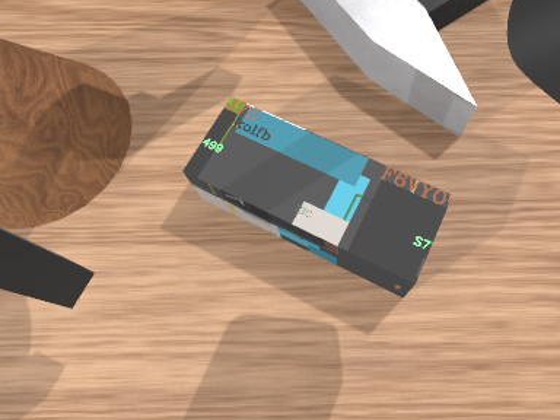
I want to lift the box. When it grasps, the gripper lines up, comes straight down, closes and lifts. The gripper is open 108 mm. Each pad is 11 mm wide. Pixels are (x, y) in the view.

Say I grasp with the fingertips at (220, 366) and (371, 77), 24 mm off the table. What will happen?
It's held firmly, and lifts cleanly.
